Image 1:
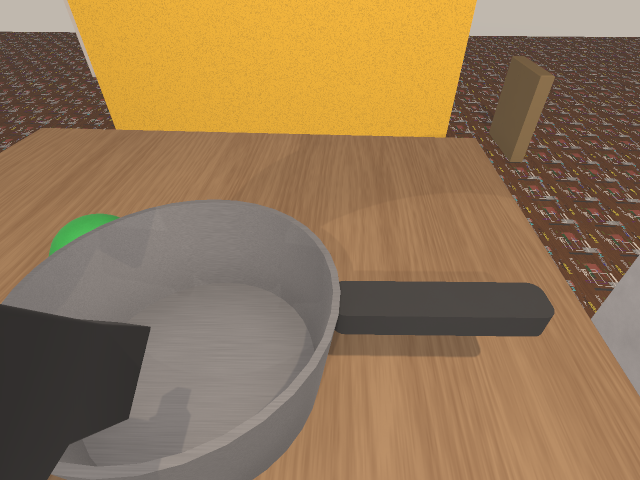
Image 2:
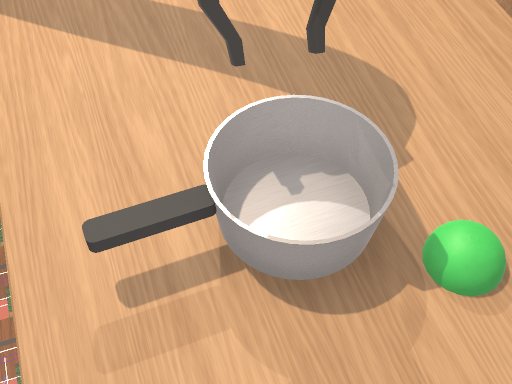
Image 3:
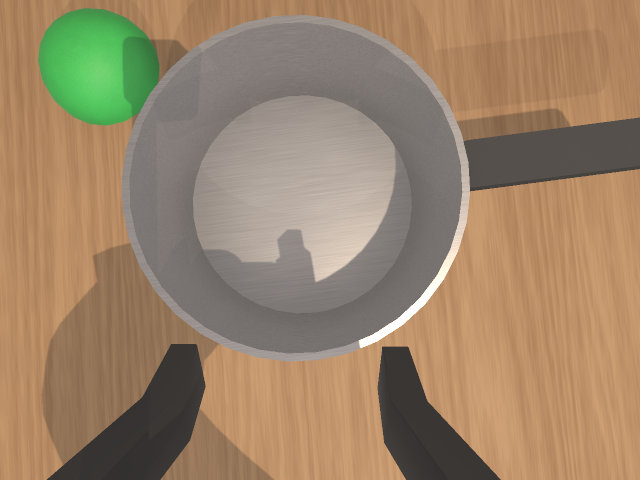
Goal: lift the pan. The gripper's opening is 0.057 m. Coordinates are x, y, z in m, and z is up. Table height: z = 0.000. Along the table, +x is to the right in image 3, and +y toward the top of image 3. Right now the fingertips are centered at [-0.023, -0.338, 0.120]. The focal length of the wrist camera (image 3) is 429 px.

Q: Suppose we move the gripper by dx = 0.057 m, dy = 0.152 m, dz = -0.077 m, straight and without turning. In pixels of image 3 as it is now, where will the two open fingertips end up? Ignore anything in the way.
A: [358, 29] and [469, 29]

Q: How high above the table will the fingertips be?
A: 0.043 m

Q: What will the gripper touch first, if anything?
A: The pan

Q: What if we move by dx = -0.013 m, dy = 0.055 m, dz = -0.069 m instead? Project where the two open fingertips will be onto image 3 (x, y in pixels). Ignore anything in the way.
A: [216, 215] and [334, 216]

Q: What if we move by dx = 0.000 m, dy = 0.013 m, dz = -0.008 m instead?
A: [208, 322] and [376, 324]

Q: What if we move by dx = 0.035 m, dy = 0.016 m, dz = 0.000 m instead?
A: [309, 317] and [488, 319]

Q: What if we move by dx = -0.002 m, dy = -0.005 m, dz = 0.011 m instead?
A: [183, 392] and [377, 395]

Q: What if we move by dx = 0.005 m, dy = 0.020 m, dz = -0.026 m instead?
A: [234, 297] and [382, 298]

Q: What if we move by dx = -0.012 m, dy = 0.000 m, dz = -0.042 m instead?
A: [200, 340] and [336, 342]

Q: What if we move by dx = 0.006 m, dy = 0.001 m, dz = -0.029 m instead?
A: [238, 345] and [385, 347]
